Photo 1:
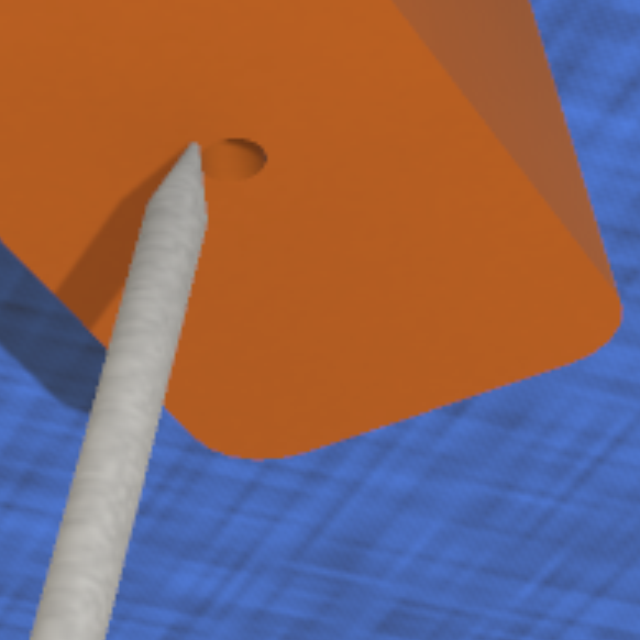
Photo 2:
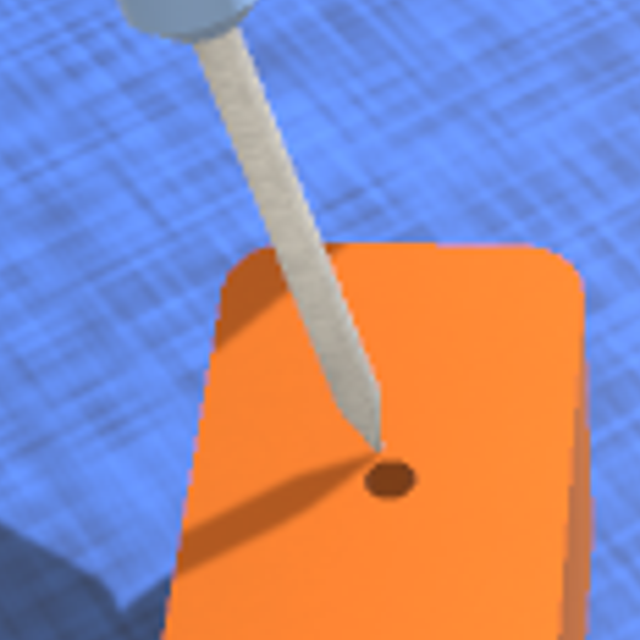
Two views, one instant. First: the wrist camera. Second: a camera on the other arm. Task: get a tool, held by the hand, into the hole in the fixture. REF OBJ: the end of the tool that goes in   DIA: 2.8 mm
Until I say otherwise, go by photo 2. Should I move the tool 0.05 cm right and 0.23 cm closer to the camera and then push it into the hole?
Not yet. Swing the tool's rear end 12.6 deg right and 12.7 deg closer to the camera, pivoting on its leading end. Then make that move, and slide it straight in.
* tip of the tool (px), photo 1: (194, 145)
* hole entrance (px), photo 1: (232, 160)
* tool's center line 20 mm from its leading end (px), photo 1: (101, 508)
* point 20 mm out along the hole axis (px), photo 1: (296, 548)
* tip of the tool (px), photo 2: (379, 450)
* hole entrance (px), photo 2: (390, 479)
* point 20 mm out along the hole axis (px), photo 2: (368, 259)
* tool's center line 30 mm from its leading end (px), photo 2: (225, 60)
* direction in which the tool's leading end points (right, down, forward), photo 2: [0.23, 0.81, 0.54]
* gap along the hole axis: 0.02 cm
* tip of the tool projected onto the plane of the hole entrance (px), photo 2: (379, 452)
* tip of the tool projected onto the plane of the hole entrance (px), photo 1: (194, 142)
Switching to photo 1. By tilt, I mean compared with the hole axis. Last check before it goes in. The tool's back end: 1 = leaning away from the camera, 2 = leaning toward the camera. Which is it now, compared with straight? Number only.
2
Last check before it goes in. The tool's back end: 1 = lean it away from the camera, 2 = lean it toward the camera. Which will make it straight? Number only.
1
